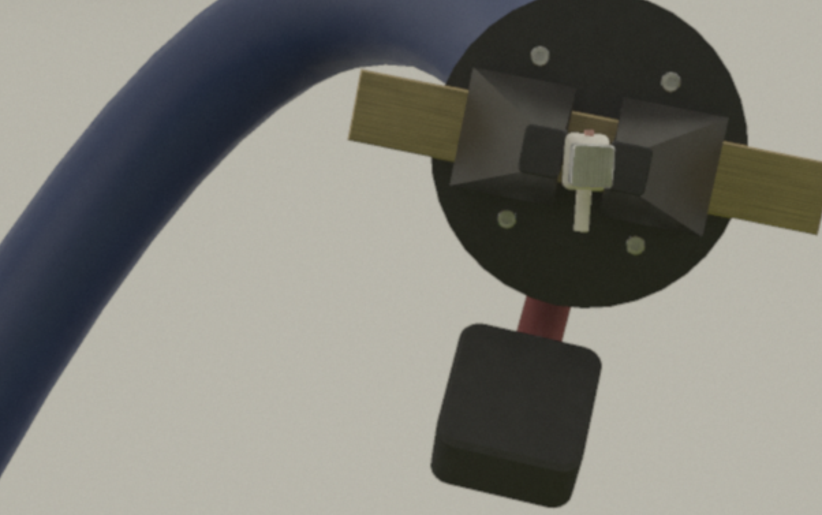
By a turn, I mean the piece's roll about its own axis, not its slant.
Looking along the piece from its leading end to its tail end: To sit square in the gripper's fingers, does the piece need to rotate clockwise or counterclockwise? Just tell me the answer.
clockwise
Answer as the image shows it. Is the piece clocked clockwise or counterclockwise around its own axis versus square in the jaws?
counterclockwise
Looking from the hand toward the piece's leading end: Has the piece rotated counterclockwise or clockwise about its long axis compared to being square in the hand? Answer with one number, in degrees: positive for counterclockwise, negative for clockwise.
-8
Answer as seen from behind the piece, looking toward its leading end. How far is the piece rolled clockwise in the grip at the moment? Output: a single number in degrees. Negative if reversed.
8
